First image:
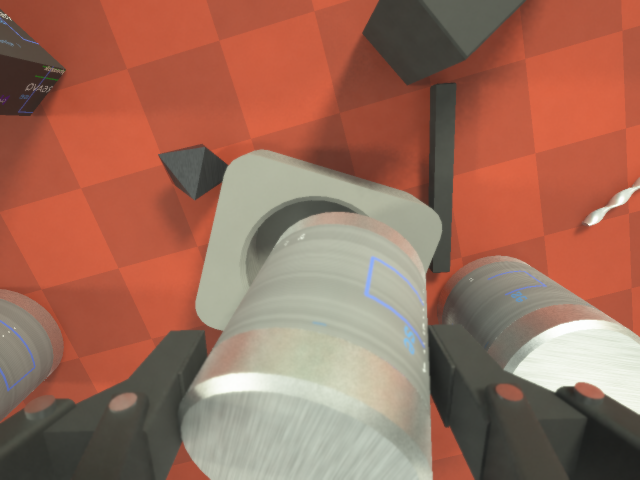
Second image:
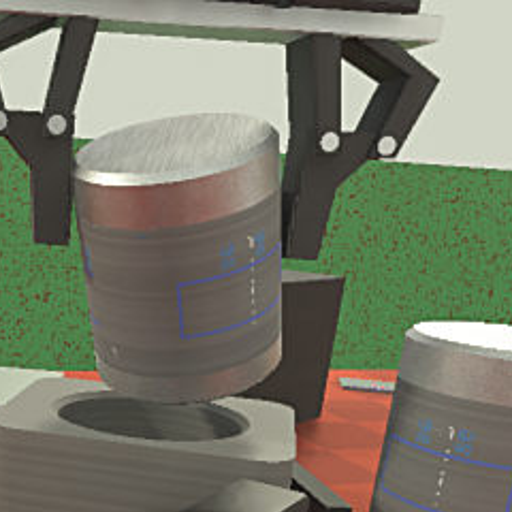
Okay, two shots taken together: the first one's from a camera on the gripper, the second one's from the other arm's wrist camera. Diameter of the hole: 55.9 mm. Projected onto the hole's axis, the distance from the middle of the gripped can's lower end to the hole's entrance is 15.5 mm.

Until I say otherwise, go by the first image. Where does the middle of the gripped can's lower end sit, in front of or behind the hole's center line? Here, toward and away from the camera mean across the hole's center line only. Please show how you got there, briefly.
The first image: leading end at (345, 277), hole at (315, 270)
The second image: leading end at (188, 362), hole at (149, 413)
Let g be the gap along the axis, d the offset away from the first image's camera, and s the offset to the right in the first image
s ≈ 10.9 mm
In the first image it looks 2.7 mm out along the axis: 0.38 g + 0.92 d - 0.09 s = 2.7
In the second image it looks 16.3 mm out along the axis: 0.97 g - 0.23 d + 0.07 s = 16.3
Solving: g = 15.5 mm, d = -2.4 mm
Final answer: in front
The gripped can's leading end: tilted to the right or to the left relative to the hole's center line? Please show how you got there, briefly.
Leading end at (345, 277)
50 mm back along its center line: (311, 406)
If it were straight, that would be at (365, 368)
The difference has a component of 57.8 px to the left
At about 4.35 px/mm, that's 57.8 / 4.35 = 13.3 mm
Its back end leans asin(13.3 / 50) = 15° that way, so its leading end points to the right
Final answer: right
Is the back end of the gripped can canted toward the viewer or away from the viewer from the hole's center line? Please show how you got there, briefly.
Leading end at (345, 277)
50 mm back along its center line: (311, 406)
If it were straight, that would be at (365, 368)
The difference has a component of 41.5 px away from the viewer
At about 3.65 px/mm, that's 41.5 / 3.65 = 11.4 mm
Its back end leans asin(11.4 / 50) = 13° that way, so its leading end points toward the viewer
Final answer: away
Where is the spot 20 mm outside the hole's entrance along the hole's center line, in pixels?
(316, 292)
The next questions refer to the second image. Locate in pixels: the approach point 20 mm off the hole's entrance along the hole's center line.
(156, 347)
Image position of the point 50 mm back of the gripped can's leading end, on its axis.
(175, 197)
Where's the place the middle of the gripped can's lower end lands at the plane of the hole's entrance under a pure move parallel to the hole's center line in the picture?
(181, 412)
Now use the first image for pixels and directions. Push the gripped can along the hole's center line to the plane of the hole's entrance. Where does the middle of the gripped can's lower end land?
(342, 261)
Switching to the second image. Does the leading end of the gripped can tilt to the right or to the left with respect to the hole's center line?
right
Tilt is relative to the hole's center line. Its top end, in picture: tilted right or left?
left
